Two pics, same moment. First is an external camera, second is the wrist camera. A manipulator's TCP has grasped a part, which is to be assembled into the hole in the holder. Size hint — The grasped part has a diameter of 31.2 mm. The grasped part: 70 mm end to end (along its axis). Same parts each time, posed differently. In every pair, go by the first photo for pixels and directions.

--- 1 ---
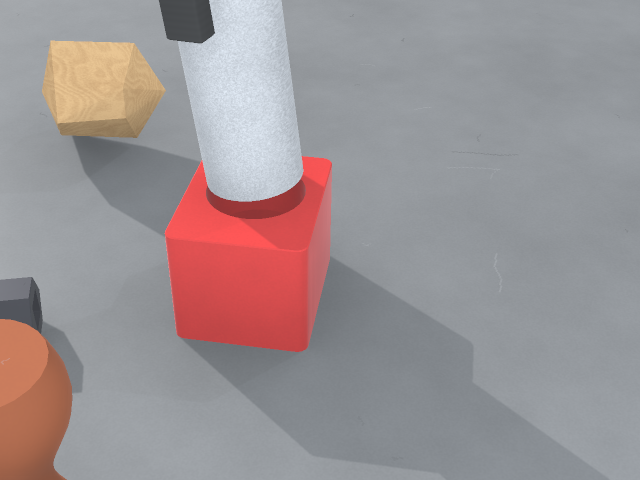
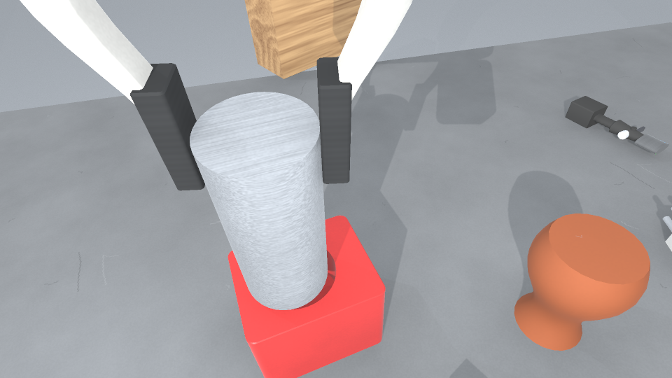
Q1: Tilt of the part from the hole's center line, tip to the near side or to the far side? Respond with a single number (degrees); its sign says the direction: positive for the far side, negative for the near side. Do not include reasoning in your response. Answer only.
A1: -1

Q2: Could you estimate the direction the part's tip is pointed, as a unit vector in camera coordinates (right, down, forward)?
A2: [0.10, 0.80, 0.59]

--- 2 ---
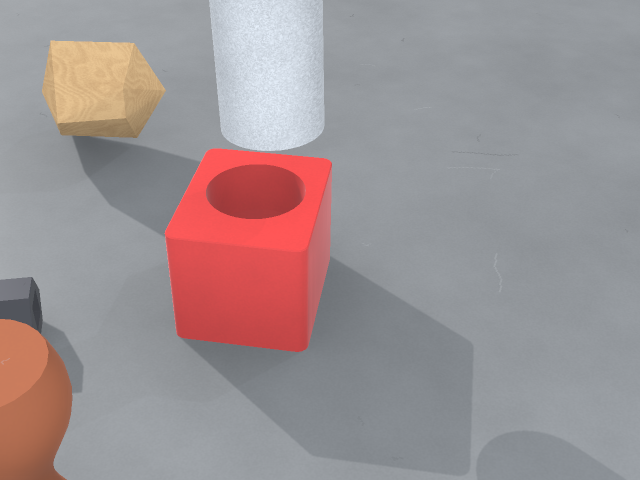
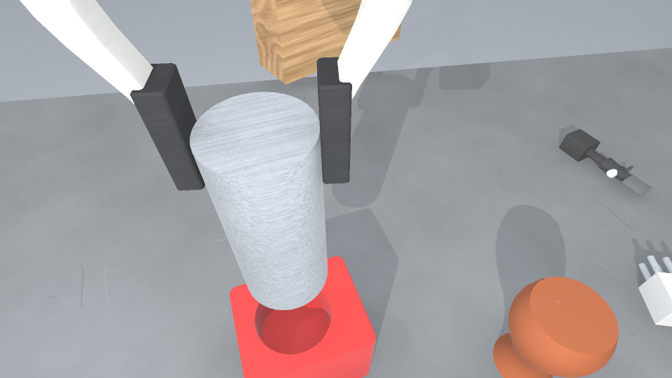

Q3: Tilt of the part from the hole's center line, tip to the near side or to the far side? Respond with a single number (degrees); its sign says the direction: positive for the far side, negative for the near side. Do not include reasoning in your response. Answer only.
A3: -2

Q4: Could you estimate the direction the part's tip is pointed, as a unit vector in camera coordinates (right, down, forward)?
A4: [0.02, 0.82, 0.58]

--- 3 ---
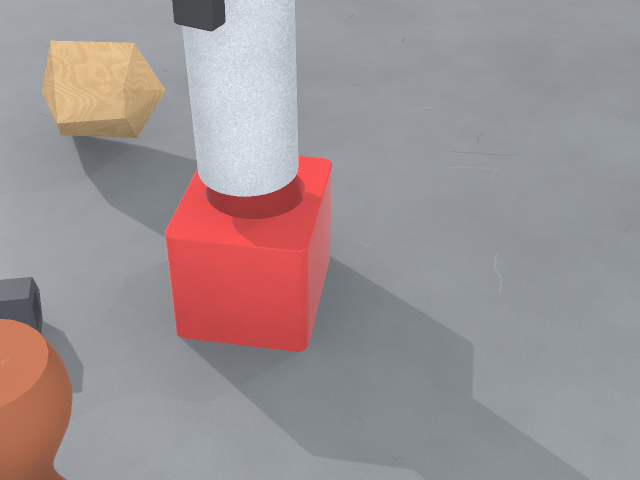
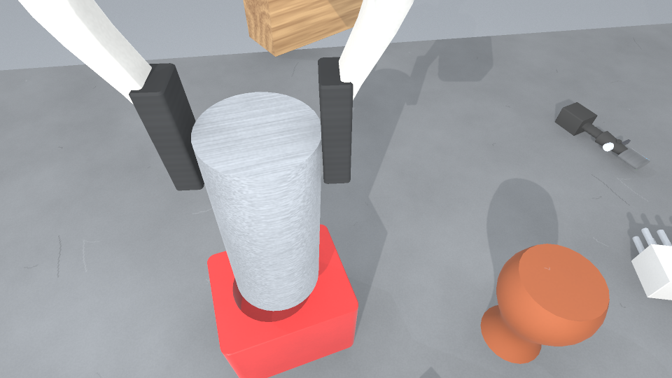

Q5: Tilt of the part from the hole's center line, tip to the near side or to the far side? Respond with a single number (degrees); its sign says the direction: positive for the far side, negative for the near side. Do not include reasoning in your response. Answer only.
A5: 2

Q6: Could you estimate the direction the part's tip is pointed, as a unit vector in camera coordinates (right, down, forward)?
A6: [0.01, 0.78, 0.63]

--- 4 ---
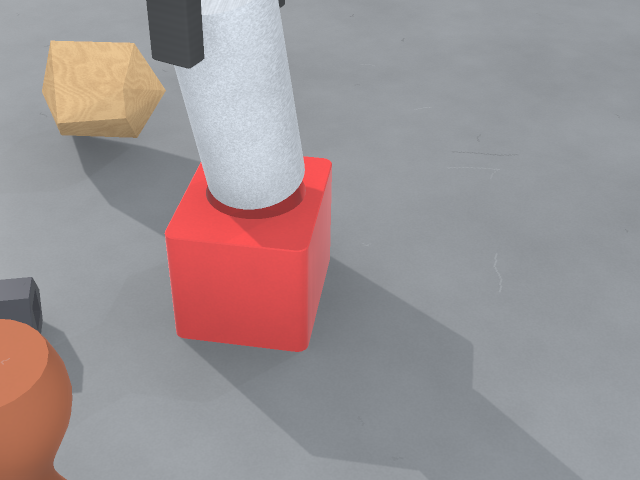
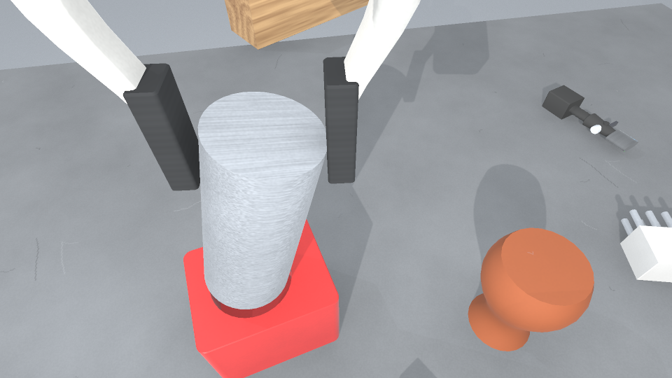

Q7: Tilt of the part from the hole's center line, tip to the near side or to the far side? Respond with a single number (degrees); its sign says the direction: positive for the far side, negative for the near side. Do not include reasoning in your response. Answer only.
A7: 12

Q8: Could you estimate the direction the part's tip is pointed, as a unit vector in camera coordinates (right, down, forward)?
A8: [0.11, 0.65, 0.76]
